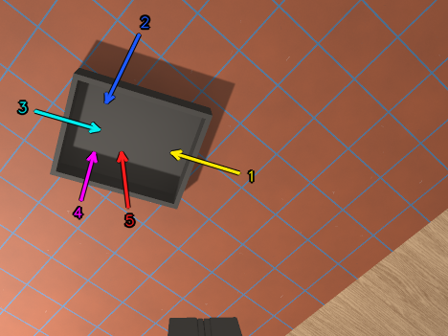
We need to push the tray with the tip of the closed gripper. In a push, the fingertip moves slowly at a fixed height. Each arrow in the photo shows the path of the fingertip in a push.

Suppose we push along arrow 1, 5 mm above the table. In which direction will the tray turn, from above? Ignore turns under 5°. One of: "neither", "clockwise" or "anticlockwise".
neither

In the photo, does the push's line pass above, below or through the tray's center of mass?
Through it

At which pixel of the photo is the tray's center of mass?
(130, 139)

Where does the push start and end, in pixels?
From (238, 173) to (172, 152)
